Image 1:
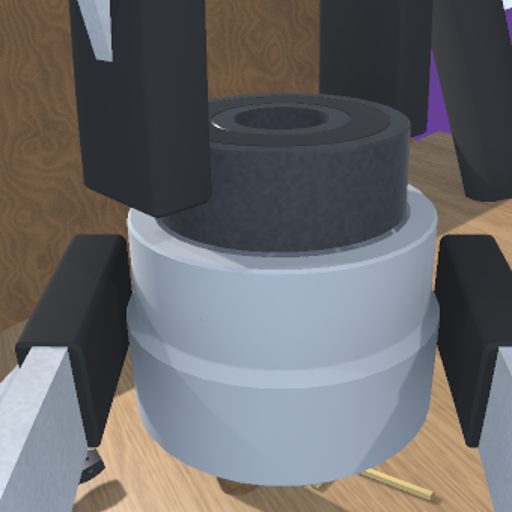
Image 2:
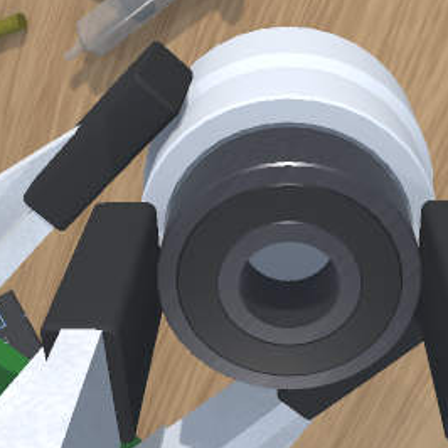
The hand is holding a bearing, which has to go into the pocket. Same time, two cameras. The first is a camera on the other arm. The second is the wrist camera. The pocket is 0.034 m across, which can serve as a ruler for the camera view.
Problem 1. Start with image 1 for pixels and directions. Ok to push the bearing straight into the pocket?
Yes. It's lined up and straight, so slide it straight in.
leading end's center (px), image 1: (282, 202)
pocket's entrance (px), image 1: (282, 204)
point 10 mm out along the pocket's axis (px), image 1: (281, 133)
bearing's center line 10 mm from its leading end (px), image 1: (281, 131)
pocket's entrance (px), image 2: (288, 240)
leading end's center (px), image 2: (288, 241)
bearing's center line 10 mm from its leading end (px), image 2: (289, 278)
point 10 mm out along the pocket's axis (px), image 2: (289, 278)
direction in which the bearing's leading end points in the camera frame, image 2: [0.01, -0.45, 0.89]
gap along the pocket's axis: 0.3 mm
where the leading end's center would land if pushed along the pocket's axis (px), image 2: (288, 240)
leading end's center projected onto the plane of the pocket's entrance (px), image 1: (282, 204)

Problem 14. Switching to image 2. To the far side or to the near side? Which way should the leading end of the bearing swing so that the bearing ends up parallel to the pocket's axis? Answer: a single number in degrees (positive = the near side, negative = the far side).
0
